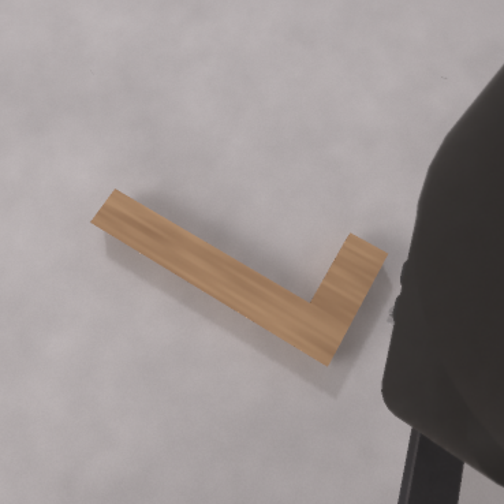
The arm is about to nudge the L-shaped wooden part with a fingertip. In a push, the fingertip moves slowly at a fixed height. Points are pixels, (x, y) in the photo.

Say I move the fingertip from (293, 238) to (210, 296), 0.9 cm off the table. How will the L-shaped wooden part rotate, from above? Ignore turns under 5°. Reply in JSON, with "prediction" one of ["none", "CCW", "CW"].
{"prediction": "none"}
